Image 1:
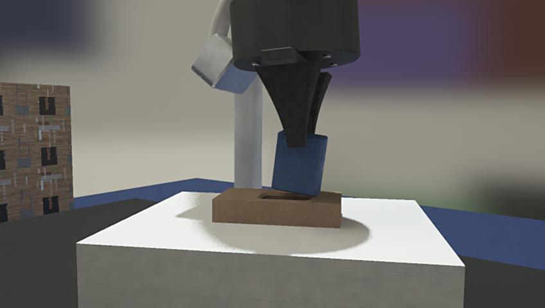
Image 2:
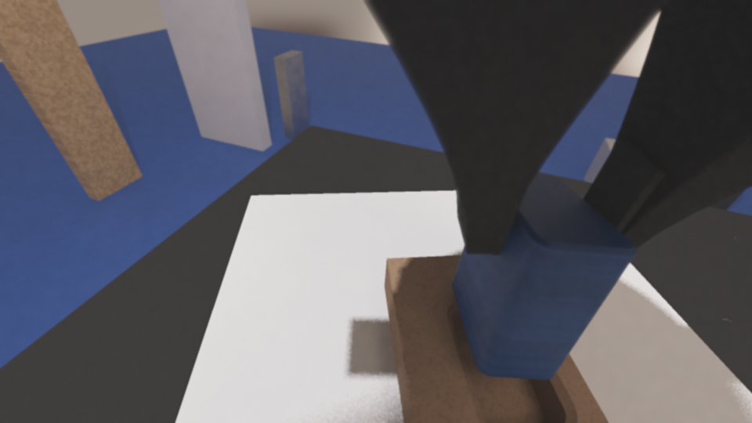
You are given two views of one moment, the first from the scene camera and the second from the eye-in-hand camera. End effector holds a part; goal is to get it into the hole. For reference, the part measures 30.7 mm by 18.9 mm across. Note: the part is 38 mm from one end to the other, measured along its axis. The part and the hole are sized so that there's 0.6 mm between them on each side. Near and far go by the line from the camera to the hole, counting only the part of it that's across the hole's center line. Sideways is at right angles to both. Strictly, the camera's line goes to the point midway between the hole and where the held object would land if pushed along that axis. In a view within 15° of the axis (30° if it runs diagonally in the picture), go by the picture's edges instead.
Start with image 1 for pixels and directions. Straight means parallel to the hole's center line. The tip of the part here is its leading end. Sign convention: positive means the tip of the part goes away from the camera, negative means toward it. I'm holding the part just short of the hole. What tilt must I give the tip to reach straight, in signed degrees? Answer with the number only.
-5
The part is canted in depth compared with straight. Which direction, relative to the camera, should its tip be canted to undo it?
Toward the camera
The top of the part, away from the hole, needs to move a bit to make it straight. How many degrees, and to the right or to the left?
7° to the left
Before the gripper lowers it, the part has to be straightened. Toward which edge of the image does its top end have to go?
Left
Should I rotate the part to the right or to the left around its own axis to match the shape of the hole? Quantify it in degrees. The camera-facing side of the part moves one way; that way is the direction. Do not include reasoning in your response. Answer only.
right, 6°
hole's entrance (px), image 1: (285, 196)
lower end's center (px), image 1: (295, 189)
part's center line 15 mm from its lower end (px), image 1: (298, 167)
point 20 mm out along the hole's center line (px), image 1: (285, 166)
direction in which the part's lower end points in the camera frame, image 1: [-0.12, 0.98, 0.19]
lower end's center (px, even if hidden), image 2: (495, 324)
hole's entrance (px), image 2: (504, 357)
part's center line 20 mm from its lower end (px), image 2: (521, 267)
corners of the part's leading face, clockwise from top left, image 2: (452, 283), (507, 287), (552, 379), (479, 375)
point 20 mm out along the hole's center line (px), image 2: (530, 312)
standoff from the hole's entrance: 4.4 mm
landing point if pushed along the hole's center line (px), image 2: (491, 333)
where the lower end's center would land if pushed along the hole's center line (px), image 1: (295, 196)
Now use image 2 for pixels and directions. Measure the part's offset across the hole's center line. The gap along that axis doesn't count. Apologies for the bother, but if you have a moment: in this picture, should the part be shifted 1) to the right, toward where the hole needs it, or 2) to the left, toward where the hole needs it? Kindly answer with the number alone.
1
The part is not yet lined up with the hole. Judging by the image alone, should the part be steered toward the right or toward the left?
Toward the right
